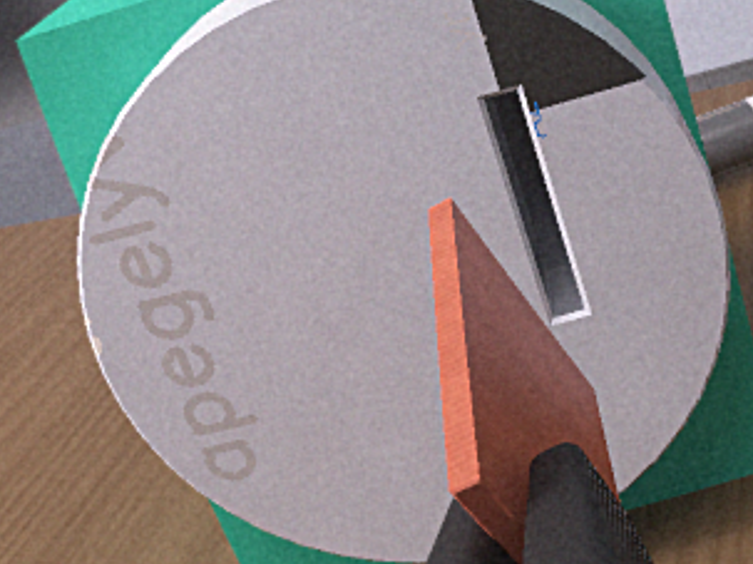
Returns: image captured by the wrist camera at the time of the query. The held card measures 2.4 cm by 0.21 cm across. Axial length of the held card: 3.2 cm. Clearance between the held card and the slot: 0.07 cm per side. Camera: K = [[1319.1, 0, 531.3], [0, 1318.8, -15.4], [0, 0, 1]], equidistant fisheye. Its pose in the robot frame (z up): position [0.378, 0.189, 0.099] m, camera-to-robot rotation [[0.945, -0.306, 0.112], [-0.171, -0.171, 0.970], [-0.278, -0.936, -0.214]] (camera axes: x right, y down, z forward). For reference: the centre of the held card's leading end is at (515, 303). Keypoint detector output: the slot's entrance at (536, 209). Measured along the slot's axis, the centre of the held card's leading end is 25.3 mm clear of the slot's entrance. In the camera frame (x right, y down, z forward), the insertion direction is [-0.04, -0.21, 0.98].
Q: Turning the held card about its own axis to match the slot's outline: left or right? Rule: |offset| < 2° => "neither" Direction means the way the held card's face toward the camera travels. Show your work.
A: Across its leading end, its midline runs from (504, 309) to (526, 297)
Matched to the slot, that would run from (503, 306) to (527, 300)
So it's rolled about 14° left
Answer: Right
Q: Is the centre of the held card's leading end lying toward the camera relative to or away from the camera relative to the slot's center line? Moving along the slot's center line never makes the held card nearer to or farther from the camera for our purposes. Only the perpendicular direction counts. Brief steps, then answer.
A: Leading end at (515, 303), slot at (536, 209)
Gap along the axis ≈ 25.3 mm
Pushed straight in, it lands at (507, 194)
Its miss has a component of 18.3 px toward the camera
Scale that way ≈ 9.14 px/mm
Offset = 18.3 / 9.14 = 2.0 mm
Answer: Toward
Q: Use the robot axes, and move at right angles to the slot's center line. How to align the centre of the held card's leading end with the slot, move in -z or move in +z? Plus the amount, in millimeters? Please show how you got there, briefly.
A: Move right ≈ 2.7 mm, along [0.97, -0.13, -0.19]
Move away from the camera ≈ 2.0 mm, along [-0.19, 0.03, -0.98]
z: 2.7 × -0.19 + 2.0 × -0.98 = -2.5 mm
Answer: -z, 2.5 mm
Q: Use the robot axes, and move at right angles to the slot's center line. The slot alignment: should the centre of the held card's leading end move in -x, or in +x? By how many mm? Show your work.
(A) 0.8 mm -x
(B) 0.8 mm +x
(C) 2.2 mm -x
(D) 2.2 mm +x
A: Move right ≈ 2.7 mm, along [0.97, -0.13, -0.19]
Move away from the camera ≈ 2.0 mm, along [-0.19, 0.03, -0.98]
x: 2.7 × 0.97 + 2.0 × -0.19 = 2.2 mm
Answer: D
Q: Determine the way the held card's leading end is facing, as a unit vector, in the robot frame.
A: [0.12, 0.97, 0.19]
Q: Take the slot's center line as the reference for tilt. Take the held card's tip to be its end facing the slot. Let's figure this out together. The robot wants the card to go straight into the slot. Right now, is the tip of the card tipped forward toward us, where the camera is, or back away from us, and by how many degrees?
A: Forward toward us, 11 degrees.
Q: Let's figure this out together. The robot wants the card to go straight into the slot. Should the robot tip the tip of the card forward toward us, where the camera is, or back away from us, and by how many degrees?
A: Back away from us, 11 degrees.
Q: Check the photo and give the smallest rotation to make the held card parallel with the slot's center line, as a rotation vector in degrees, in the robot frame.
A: [-11, 1, -1]
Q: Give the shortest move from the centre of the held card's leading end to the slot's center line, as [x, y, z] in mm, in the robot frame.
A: [2.3, -0.3, -2.5]
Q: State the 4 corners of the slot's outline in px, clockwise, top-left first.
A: (483, 100), (517, 90), (585, 311), (553, 320)
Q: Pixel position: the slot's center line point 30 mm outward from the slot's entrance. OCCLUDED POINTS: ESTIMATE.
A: (553, 347)
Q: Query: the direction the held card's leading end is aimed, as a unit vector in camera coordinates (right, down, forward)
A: [-0.10, -0.38, 0.92]
